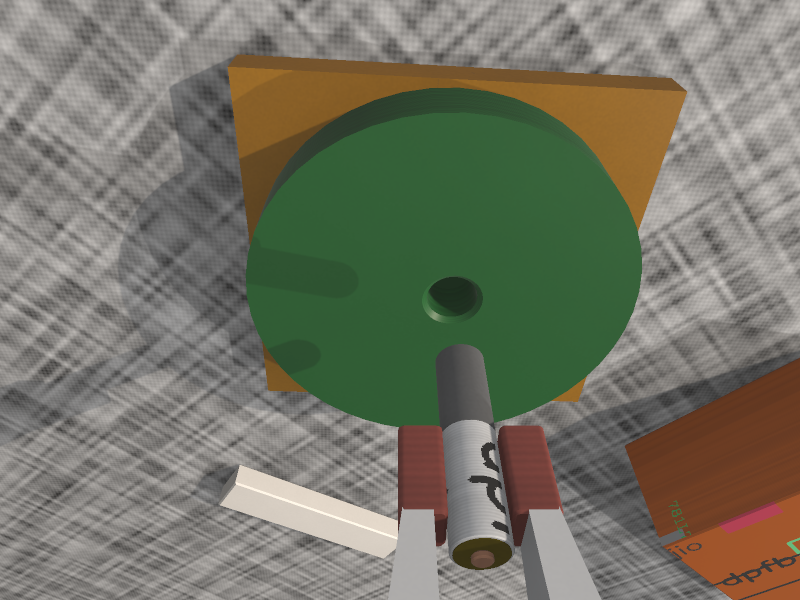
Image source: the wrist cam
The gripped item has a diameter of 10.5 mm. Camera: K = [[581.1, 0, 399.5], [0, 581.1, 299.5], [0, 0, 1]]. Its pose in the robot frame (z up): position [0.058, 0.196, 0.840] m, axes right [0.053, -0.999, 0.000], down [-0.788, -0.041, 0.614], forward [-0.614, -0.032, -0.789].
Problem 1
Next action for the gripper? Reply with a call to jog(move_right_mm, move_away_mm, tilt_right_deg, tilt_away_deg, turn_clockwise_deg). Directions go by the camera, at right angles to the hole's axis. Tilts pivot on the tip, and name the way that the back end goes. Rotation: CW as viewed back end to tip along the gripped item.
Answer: jog(0.0, -0.3, 0, 0, 0)
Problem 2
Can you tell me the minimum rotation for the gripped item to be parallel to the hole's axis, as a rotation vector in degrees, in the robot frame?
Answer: [0, 0, 0]
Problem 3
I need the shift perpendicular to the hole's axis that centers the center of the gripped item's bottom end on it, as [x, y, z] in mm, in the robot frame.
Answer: [0.3, 0.0, 0.0]
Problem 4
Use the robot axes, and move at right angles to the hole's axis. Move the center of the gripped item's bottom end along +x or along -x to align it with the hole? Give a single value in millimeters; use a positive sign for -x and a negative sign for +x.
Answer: -0.3
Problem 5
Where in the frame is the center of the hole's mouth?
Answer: (452, 300)
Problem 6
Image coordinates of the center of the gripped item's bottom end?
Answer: (459, 360)
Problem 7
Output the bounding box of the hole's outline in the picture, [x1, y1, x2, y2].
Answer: [427, 280, 477, 319]
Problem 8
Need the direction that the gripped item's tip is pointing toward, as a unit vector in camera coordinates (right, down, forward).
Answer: [0.00, -0.62, 0.79]
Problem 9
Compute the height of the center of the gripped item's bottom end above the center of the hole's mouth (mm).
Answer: 21.0
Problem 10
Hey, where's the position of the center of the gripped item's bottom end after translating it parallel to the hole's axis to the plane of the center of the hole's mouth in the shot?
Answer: (452, 301)
